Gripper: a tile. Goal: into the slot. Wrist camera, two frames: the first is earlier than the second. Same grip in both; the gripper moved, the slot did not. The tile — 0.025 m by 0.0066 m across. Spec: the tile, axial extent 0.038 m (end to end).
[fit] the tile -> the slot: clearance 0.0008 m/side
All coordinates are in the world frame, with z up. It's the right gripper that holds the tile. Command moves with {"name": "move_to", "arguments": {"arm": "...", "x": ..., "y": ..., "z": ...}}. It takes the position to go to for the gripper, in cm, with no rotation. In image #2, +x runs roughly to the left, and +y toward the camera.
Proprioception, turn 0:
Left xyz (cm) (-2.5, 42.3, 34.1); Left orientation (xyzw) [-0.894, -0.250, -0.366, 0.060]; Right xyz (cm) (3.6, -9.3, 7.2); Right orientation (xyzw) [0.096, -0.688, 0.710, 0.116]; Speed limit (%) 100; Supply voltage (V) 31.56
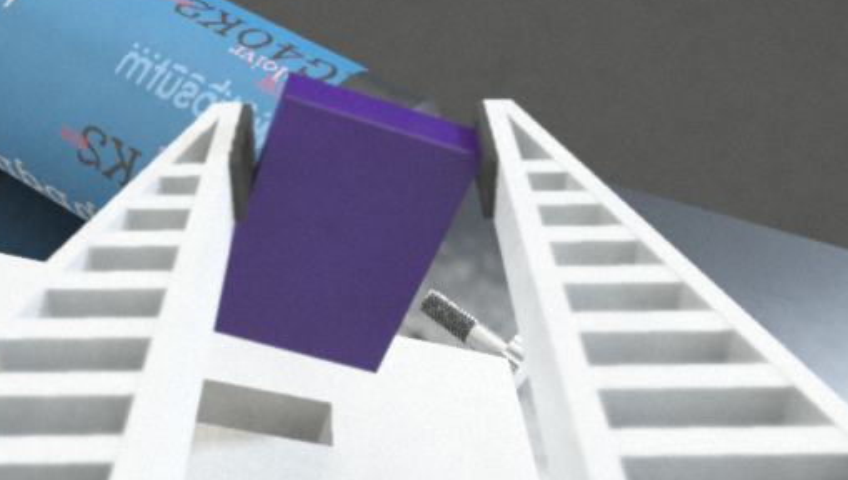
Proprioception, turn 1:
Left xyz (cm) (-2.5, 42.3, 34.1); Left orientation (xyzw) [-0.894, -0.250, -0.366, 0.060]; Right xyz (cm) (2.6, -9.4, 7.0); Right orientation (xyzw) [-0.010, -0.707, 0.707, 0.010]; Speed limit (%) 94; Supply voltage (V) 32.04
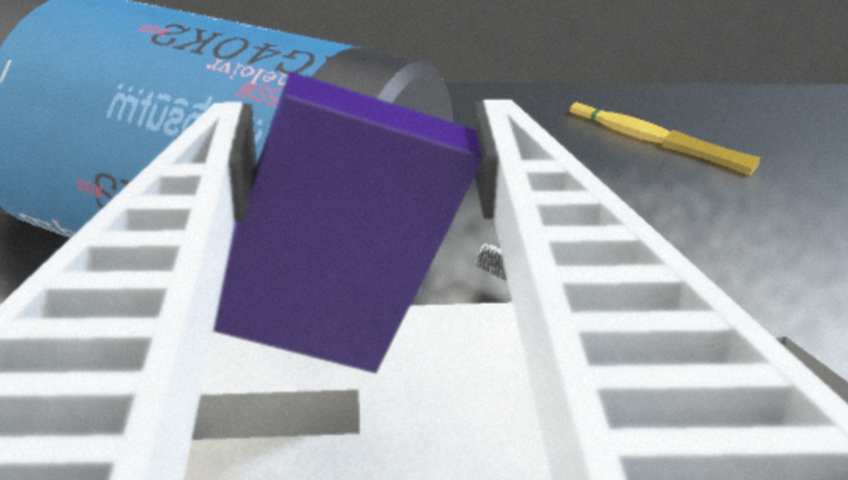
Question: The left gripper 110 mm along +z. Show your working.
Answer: Now at (-2.5, 42.3, 34.1)
Move by (0.0, 0.0, 11.0)
x: -2.5 + 0.0 = -2.5
y: 42.3 + 0.0 = 42.3
z: 34.1 + 11.0 = 45.1
Answer: {"name": "move_to", "arguments": {"arm": "left", "x": -2.5, "y": 42.3, "z": 45.1}}
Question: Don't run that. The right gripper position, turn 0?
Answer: (3.6, -9.3, 7.2)
